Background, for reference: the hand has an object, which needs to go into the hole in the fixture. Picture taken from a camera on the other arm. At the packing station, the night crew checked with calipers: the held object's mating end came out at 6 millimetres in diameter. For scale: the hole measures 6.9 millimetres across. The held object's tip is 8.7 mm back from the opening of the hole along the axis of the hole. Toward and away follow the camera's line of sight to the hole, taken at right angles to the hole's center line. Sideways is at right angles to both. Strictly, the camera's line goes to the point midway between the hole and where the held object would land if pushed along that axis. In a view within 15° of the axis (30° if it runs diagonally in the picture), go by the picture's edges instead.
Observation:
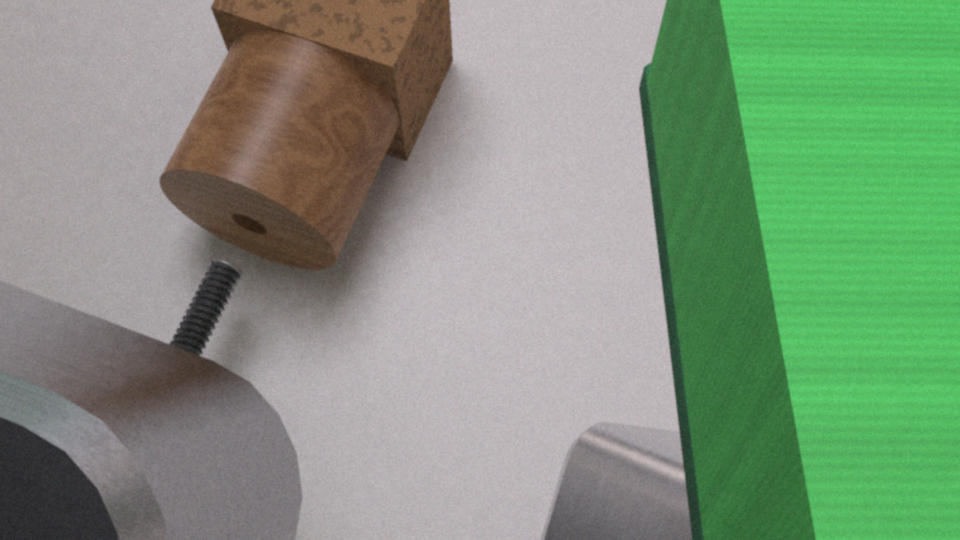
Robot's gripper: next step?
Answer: It's lined up and straight, so slide it straight in.
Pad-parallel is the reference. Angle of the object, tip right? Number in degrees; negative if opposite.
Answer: 0.3
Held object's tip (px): [227, 266]
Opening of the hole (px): [249, 224]
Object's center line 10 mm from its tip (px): [202, 316]
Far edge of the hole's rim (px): [246, 229]
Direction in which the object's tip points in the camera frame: [0.36, -0.86, 0.35]
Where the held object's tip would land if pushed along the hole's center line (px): [249, 224]
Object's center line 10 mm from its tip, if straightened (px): [202, 316]
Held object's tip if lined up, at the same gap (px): [227, 266]
